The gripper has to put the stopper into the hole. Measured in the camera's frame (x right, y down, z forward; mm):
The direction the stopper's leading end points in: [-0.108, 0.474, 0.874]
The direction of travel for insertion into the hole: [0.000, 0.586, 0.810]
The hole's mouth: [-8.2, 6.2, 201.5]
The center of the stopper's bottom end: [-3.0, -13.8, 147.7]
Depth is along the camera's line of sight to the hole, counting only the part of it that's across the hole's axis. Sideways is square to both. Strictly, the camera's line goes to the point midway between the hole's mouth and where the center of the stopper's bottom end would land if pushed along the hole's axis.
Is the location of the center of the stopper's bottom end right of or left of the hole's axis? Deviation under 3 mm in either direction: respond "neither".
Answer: Right
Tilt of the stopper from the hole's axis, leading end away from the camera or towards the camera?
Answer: Away
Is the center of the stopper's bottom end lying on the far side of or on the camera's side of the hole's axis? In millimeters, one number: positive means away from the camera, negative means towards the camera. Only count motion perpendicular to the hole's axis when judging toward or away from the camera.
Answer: -15.6
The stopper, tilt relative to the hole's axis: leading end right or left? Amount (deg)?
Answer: Left, 6 deg
